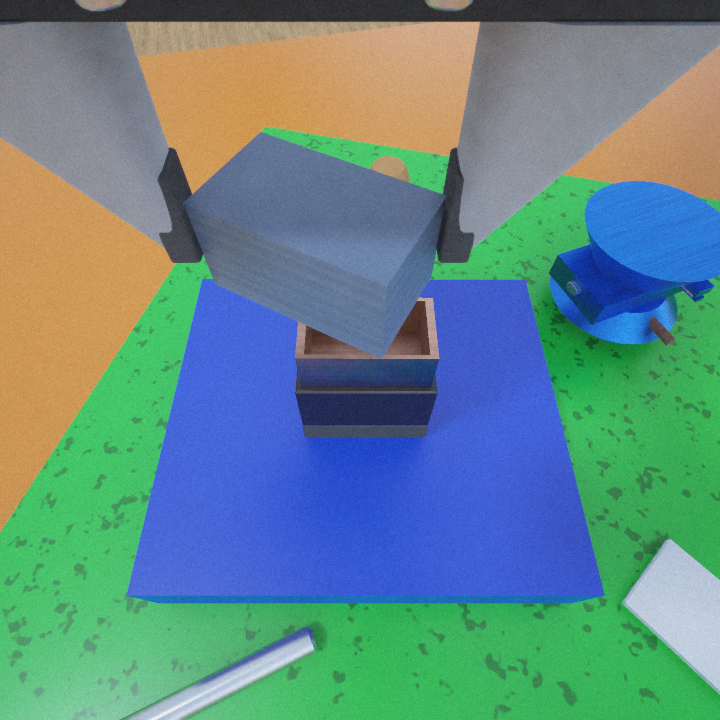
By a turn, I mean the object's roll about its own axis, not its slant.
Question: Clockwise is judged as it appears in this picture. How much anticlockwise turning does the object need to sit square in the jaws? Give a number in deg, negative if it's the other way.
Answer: 28
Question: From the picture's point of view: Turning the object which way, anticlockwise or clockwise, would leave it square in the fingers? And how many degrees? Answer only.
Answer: 28° anticlockwise
